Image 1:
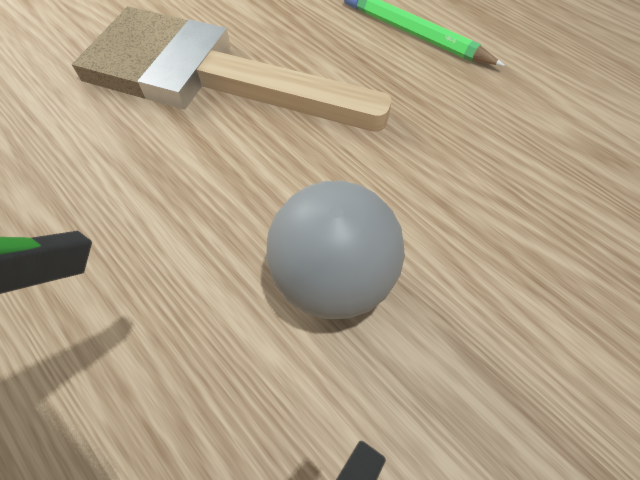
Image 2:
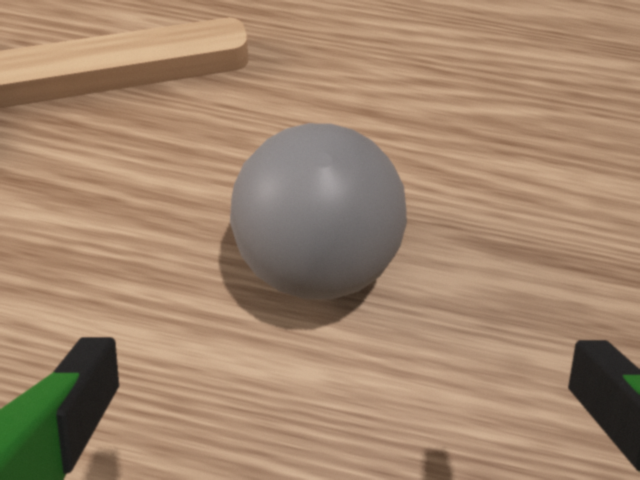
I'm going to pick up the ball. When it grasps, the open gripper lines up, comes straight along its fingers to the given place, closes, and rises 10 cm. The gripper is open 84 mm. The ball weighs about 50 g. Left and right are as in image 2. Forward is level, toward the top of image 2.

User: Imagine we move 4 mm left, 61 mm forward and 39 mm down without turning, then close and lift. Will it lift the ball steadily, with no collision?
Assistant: Yes

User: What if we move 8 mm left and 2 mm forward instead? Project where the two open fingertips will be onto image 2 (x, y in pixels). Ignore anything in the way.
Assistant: [78, 349] and [528, 351]

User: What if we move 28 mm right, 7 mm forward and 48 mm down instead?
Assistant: [279, 388] and [592, 389]

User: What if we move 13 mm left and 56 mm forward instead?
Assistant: [103, 119] and [467, 127]

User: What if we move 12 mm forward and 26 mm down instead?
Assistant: [156, 343] and [513, 345]

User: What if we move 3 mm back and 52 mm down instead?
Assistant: [169, 430] and [489, 429]

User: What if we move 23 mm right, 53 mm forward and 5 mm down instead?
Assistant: [262, 146] and [612, 153]
